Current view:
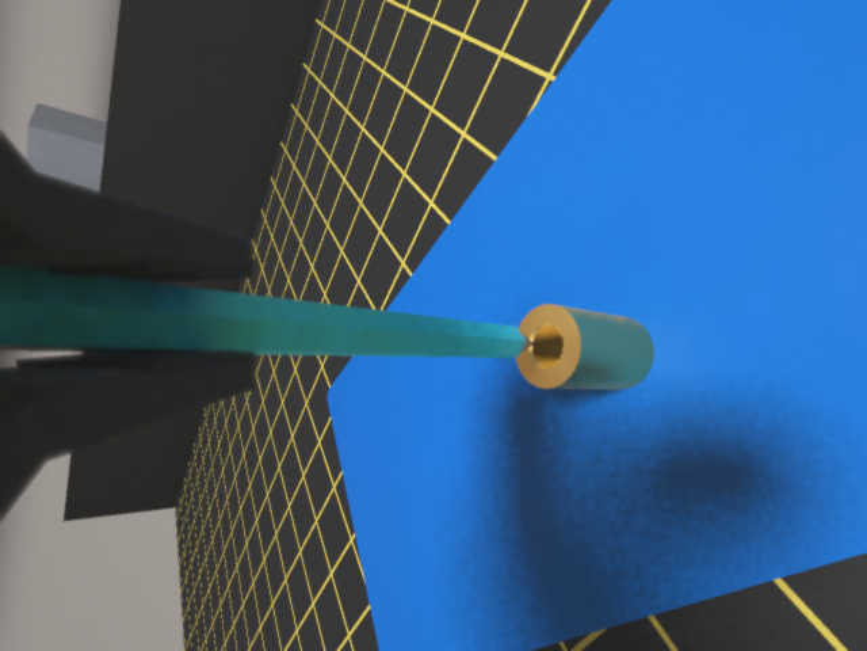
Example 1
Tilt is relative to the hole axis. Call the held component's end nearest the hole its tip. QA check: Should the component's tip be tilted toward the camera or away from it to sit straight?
The tip should be tilted 15° toward the camera.

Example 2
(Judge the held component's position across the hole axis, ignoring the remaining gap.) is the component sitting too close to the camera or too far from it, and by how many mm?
too close to the camera, 3.3 mm
